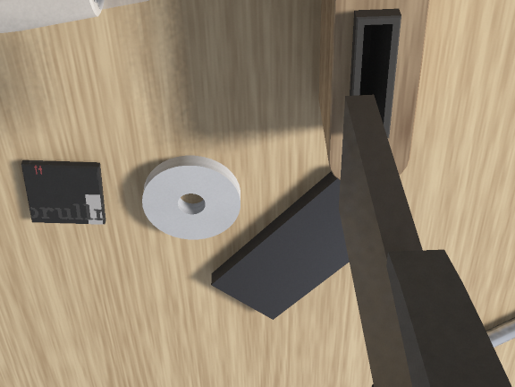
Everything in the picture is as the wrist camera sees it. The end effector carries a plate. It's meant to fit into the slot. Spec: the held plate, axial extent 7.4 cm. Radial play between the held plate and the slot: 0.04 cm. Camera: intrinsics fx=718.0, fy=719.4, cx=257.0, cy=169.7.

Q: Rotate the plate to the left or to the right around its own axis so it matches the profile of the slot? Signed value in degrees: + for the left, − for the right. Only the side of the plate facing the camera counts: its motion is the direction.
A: 0
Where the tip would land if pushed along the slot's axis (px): (341, 87)
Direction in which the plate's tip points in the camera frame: [-0.04, -0.62, 0.78]
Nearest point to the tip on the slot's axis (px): (392, 148)
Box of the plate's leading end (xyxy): [338, 94, 373, 207]
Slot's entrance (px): (373, 82)
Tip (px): (355, 154)
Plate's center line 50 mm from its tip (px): (396, 320)
